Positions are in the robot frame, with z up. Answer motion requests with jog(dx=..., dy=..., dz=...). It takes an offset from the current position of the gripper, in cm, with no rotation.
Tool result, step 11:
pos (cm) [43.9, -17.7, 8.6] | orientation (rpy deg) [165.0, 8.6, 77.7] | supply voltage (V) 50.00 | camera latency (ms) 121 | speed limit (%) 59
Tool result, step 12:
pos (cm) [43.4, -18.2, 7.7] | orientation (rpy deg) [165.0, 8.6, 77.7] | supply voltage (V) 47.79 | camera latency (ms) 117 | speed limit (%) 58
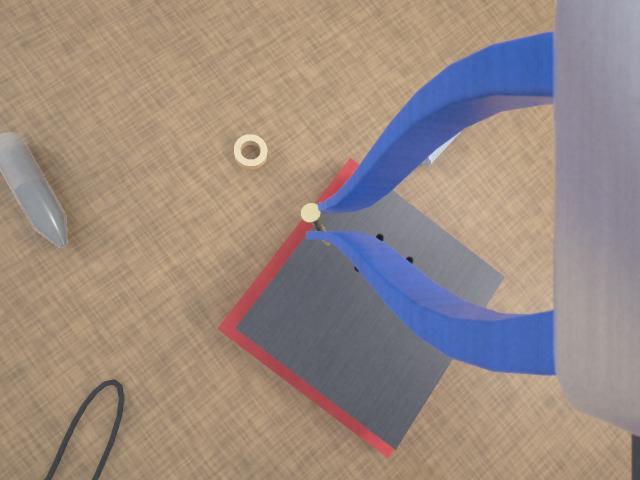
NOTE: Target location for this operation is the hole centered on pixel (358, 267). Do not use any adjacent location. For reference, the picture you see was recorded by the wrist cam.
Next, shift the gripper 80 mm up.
jog(dx=0.0, dy=0.0, dz=8.0)
